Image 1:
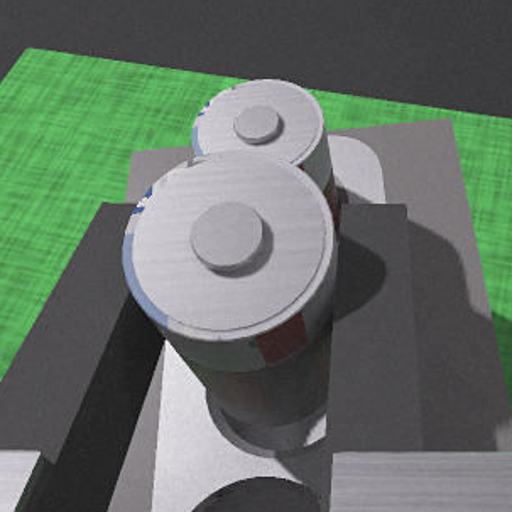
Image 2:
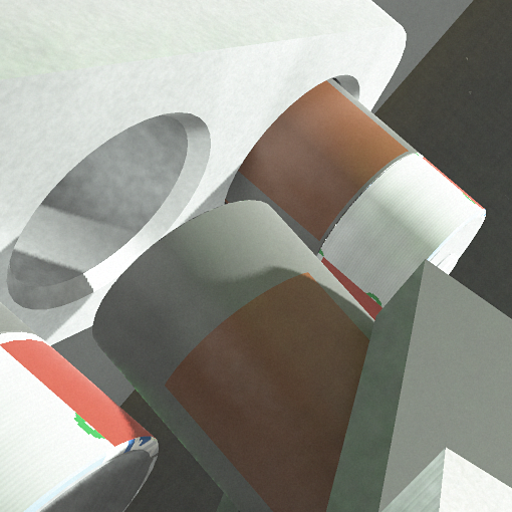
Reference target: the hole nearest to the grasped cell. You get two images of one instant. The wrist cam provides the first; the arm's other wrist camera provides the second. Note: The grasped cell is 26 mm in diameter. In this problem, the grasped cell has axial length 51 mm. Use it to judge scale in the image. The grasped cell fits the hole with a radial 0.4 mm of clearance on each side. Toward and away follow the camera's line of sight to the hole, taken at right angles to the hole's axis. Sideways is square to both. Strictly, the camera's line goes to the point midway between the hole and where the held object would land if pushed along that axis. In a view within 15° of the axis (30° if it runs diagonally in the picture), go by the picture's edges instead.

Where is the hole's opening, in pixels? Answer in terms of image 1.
[284, 377]
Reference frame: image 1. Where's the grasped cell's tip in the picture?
[274, 353]
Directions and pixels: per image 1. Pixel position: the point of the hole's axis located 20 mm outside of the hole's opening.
[266, 332]
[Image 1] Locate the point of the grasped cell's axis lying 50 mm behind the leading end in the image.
[228, 237]
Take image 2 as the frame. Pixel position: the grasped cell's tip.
[187, 274]
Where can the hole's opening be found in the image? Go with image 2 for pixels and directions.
[117, 213]
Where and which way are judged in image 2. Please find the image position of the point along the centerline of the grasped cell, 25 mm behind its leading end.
[322, 427]
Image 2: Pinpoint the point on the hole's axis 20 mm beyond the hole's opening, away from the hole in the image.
[240, 320]
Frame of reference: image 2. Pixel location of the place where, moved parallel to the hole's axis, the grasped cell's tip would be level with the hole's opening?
[116, 213]
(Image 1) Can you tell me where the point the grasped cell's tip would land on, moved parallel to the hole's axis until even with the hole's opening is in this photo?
[284, 377]
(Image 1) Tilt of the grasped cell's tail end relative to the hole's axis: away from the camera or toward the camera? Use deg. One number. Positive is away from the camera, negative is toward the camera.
-8
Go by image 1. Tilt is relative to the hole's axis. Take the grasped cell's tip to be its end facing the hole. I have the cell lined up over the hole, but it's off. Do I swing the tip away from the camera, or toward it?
Toward the camera.
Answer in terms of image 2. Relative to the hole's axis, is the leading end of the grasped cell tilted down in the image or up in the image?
up
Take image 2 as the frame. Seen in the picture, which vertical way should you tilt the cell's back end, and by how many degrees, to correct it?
Up, 7°
